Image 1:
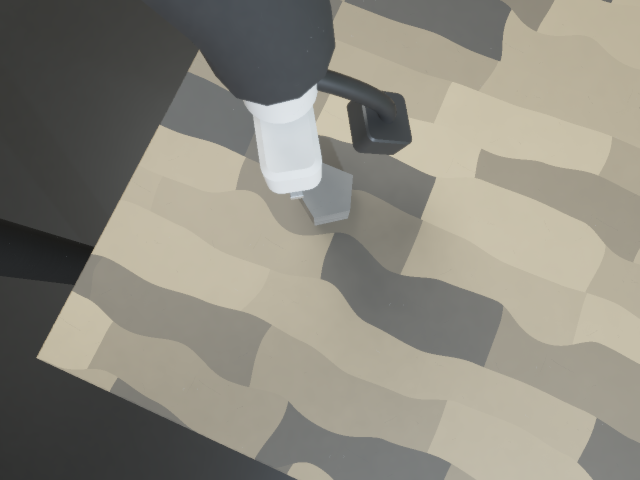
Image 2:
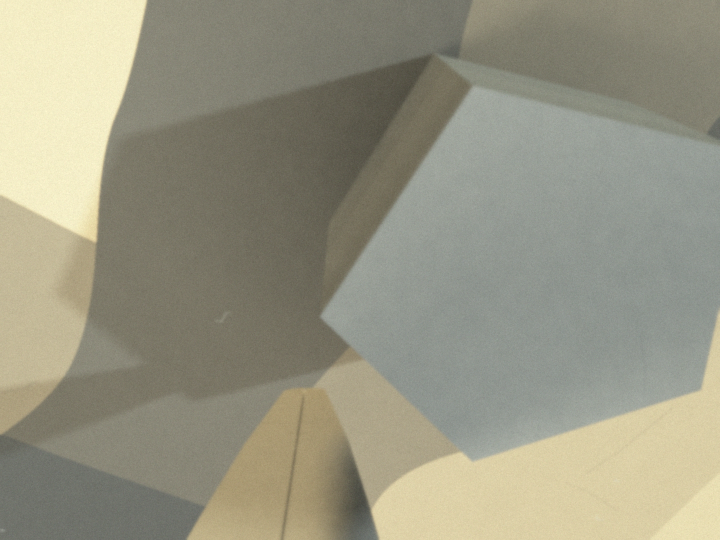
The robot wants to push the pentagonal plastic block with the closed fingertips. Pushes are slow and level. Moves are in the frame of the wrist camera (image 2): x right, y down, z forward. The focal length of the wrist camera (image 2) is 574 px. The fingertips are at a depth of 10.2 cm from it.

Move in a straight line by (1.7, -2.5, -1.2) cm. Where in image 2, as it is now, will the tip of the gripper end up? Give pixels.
(407, 255)

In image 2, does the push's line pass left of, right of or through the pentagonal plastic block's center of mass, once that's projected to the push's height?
Left of it

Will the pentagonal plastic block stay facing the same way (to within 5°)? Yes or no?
No

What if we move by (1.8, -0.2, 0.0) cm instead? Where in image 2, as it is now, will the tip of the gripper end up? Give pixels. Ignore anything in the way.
(409, 388)

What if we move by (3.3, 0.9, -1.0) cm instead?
(508, 471)
